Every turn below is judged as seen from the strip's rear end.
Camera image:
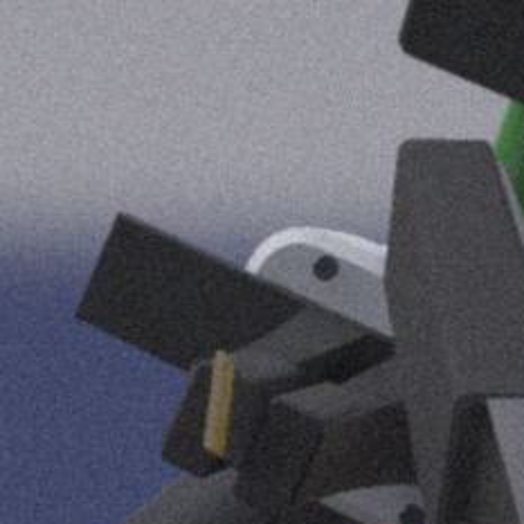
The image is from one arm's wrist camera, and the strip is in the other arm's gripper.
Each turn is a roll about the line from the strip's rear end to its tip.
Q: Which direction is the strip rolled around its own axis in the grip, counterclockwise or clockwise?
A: clockwise

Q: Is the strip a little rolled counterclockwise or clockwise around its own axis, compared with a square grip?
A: clockwise
